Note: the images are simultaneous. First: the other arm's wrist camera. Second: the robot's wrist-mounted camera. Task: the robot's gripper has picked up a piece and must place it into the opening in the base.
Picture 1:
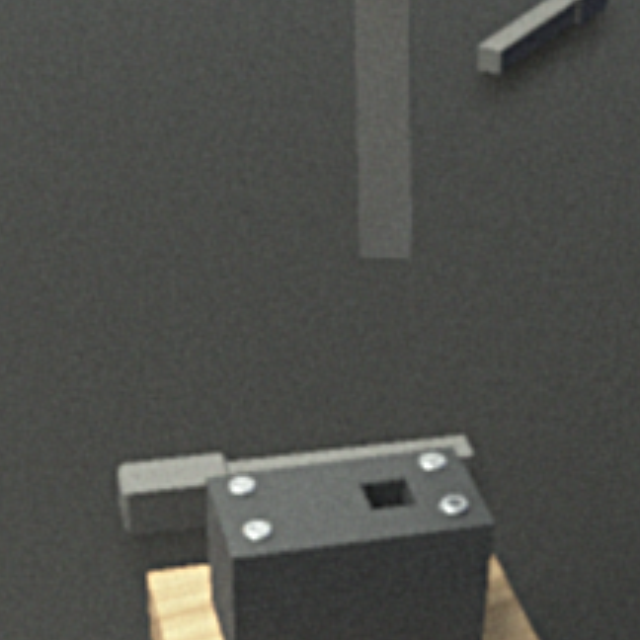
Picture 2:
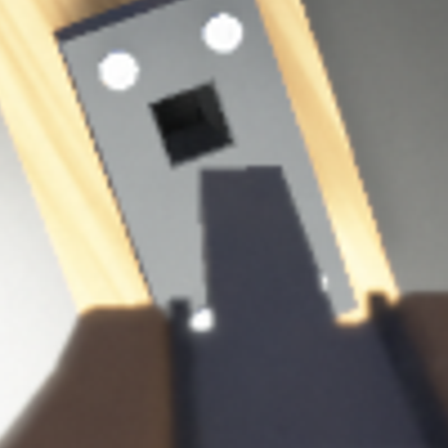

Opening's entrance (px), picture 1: (389, 492)
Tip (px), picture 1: (385, 250)
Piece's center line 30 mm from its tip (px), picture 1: (383, 57)
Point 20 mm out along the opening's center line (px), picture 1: (394, 394)
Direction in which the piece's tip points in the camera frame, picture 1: [0.09, 0.84, 0.54]
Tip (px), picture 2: (240, 206)
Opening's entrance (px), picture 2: (192, 123)
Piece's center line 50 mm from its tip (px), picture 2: (279, 386)
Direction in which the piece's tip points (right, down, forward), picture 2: [0.02, -0.27, 0.96]
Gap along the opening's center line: 45.6 mm
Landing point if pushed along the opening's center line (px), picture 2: (179, 144)
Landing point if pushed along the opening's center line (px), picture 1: (375, 486)
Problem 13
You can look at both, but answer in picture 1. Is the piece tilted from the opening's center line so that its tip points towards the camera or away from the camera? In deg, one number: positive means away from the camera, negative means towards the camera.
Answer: -7
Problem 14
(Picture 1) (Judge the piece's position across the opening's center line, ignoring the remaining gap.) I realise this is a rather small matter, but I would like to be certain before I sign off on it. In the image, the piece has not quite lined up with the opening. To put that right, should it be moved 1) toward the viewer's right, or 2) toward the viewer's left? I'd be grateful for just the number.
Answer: 1
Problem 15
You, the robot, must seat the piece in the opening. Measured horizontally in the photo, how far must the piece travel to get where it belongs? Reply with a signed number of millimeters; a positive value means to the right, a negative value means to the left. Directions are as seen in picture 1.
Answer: +2.5 mm
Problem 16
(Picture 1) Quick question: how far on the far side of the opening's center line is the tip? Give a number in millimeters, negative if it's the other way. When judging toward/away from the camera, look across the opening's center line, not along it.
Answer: 1.7
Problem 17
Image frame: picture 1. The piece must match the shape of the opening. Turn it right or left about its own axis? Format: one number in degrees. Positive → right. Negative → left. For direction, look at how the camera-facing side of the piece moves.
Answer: 17
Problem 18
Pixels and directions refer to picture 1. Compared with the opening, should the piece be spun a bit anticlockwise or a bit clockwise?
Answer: anticlockwise
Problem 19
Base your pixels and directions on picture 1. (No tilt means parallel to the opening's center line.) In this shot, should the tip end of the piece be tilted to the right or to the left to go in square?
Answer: It should be tilted to the left.
